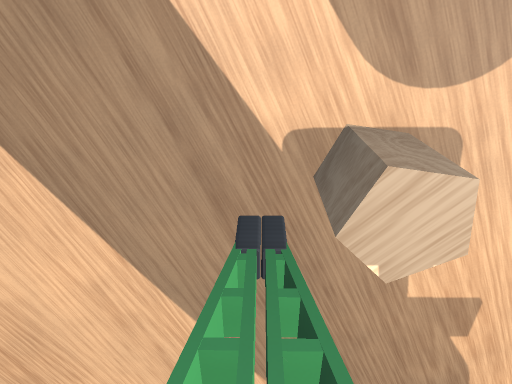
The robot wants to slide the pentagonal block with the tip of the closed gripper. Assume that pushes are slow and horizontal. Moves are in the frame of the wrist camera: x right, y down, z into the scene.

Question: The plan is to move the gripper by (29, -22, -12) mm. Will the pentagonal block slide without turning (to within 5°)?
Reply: No

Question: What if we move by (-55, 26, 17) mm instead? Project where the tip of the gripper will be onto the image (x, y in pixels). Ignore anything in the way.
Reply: (130, 285)

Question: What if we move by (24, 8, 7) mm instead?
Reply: (323, 246)
